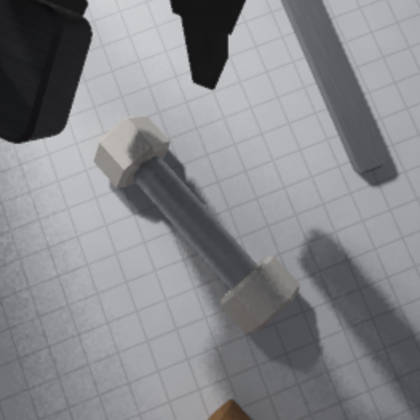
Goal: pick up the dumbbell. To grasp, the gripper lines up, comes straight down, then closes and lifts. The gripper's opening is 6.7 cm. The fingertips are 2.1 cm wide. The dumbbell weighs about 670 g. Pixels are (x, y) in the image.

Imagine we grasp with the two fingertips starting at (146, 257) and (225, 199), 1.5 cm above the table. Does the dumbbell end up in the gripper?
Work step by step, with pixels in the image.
Way in: clear.
The fingers overlap it by 1.8 cm from their tips.
Width at the pads: 2.4 cm
Once gripped, the pads press on it head-on.
Weight: about 670 g
Center of mass: (194, 221), 0.0 cm horizontally from the middle of where it's gripped
The pads can hold that.
Answer: Yes.
